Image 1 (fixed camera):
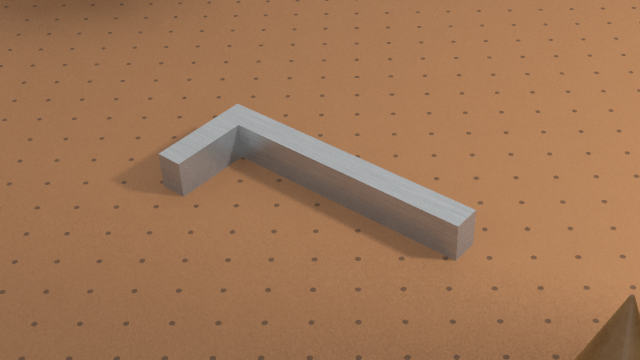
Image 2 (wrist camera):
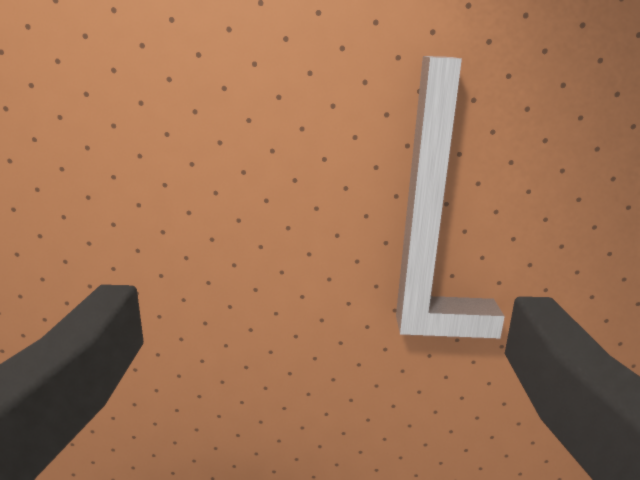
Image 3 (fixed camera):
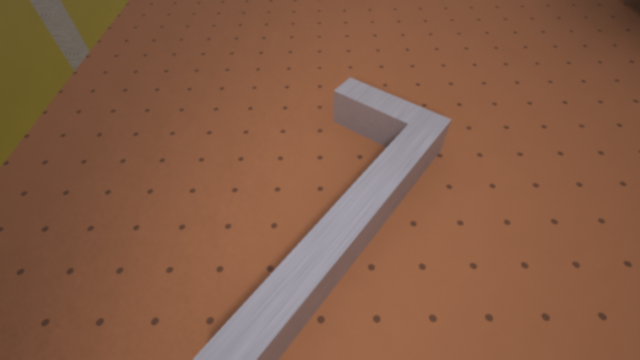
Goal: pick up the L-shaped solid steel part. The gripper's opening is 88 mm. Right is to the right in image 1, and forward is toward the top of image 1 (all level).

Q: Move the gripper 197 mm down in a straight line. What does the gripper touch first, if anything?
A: The L-shaped solid steel part
